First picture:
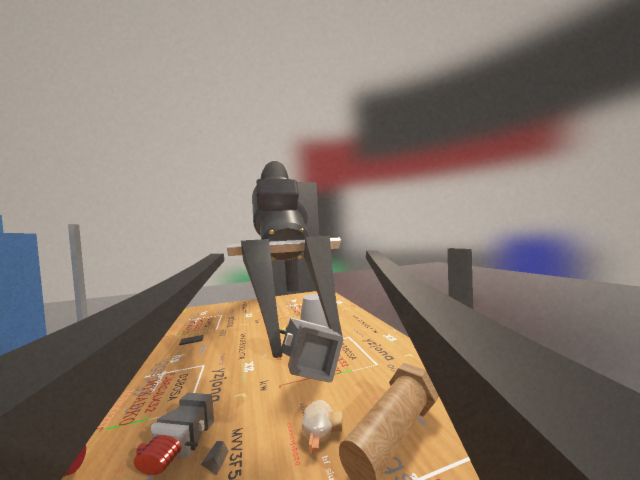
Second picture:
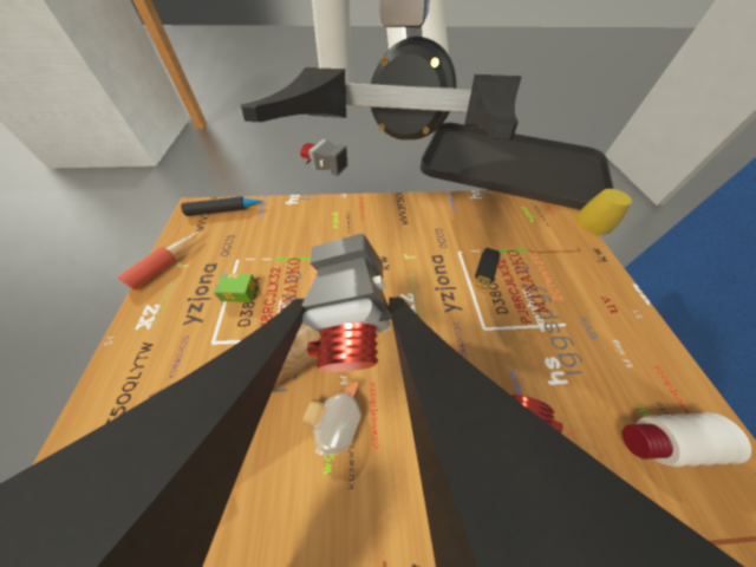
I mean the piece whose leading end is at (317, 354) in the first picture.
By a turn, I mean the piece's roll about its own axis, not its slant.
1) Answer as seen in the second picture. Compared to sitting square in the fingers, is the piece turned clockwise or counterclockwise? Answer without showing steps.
Counterclockwise
